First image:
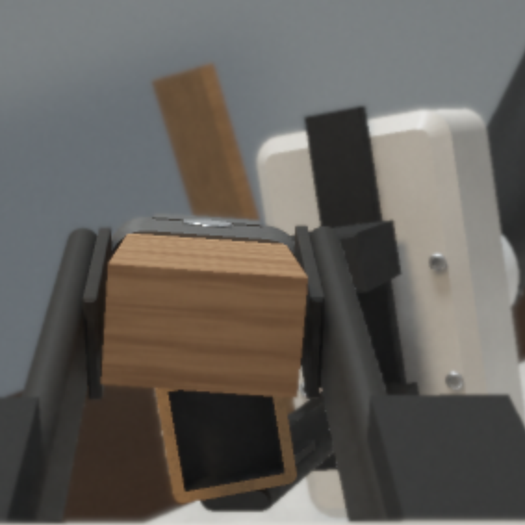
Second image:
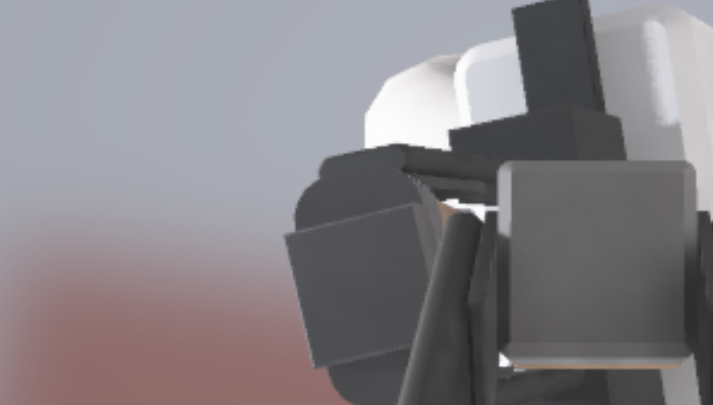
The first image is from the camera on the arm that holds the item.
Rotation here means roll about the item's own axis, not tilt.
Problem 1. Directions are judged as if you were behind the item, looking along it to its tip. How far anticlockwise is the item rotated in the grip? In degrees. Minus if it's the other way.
-4

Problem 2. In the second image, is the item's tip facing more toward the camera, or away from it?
Toward
